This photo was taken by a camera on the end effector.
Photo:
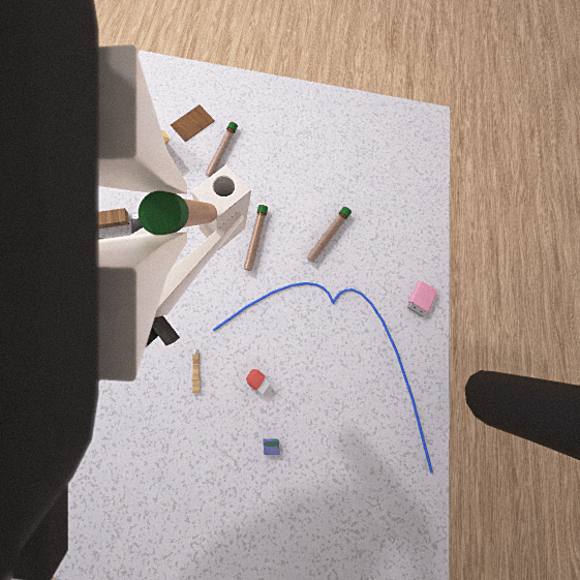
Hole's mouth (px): [224, 186]
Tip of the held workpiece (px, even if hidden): [207, 213]
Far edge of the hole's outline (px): [223, 176]
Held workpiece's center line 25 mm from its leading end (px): [200, 213]
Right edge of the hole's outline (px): [235, 185]
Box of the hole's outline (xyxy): [213, 176, 235, 196]
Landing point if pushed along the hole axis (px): [207, 214]
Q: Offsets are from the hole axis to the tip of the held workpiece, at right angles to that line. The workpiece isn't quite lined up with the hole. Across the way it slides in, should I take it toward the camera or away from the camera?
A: away
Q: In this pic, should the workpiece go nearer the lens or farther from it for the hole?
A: Farther
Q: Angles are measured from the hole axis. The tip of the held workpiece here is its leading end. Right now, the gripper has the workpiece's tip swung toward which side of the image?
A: Right
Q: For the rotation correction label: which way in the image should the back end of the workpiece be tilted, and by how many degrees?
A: Right, 8°
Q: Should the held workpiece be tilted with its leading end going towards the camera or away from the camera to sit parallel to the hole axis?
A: Towards
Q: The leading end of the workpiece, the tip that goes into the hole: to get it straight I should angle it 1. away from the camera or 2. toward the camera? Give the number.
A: 2
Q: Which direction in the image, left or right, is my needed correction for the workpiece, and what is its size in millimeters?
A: Right, 13.2 mm
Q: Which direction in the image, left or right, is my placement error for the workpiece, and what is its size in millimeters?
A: Left, 13.2 mm
